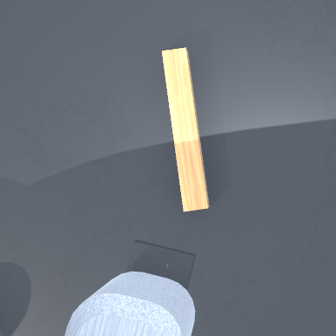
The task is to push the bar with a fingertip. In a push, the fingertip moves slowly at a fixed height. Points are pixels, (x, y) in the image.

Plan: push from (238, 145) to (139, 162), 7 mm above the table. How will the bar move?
It slides, and turns clockwise by about 45° (seen from above).
